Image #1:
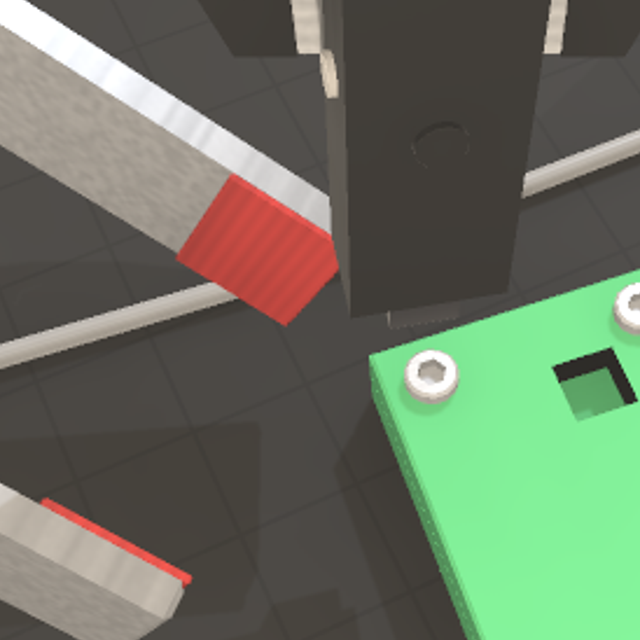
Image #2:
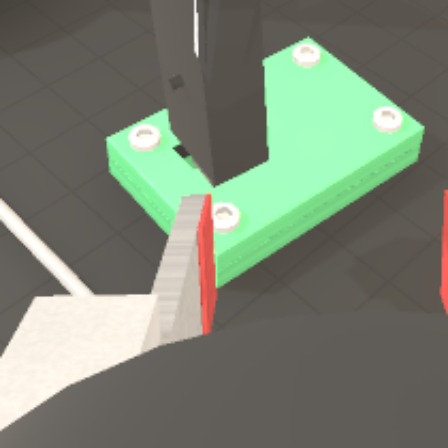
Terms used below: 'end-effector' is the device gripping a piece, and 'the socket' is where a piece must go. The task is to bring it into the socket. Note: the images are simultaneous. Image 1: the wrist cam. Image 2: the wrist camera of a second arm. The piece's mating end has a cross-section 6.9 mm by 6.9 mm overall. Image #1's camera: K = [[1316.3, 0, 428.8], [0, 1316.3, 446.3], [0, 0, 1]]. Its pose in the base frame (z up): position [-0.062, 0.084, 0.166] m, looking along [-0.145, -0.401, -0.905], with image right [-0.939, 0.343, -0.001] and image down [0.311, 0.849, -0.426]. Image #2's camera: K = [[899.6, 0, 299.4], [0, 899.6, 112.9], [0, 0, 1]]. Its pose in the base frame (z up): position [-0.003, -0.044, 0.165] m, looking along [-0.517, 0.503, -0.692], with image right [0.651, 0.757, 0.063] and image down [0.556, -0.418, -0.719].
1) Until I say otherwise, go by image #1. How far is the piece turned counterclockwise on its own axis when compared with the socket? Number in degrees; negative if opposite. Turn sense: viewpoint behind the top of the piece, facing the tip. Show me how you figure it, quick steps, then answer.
Across its tip, its midline runs from (383, 302) to (450, 291)
Matched to the socket, that would run from (384, 305) to (449, 287)
So it's rolled about 7° clockwise
Answer: -7
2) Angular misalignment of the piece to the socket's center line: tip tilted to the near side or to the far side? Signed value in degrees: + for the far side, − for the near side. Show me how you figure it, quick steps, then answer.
If it were straight, the piece would be seen about 32° from end-on
It's seen about 36° from end-on
Its top leans 36 - 32 = 4° to the far side, so its tip points to the near side
Answer: -4
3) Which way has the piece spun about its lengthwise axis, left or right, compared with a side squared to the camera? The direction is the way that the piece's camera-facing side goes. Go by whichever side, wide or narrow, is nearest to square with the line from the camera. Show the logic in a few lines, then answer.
Across its tip, its midline runs from (383, 302) to (450, 291)
Square to the camera, that would run from (382, 295) to (451, 298)
So it's rolled about 15° right
Answer: Right
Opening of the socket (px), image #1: (594, 383)
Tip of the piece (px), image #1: (416, 296)
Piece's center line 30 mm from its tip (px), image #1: (427, 78)
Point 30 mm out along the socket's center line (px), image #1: (632, 227)
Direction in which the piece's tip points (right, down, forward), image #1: [-0.04, 0.49, 0.87]
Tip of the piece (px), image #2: (221, 167)
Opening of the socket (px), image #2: (198, 150)
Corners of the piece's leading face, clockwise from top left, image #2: (192, 163), (228, 147), (249, 171), (213, 189)
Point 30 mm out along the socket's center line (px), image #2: (195, 29)
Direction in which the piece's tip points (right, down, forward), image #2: [0.01, 0.73, 0.69]
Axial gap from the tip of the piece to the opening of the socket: 15.9 mm
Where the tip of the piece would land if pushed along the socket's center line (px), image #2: (220, 227)
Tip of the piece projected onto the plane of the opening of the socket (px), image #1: (418, 372)
